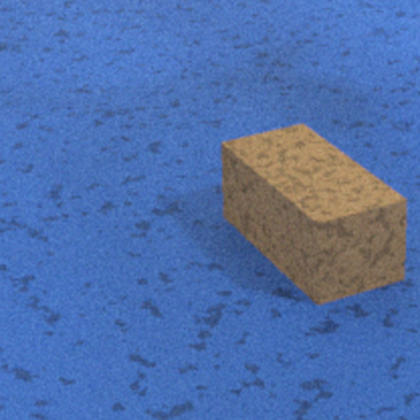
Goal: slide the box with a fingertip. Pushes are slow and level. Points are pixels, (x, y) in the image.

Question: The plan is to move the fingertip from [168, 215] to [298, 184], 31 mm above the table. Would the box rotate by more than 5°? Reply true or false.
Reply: false
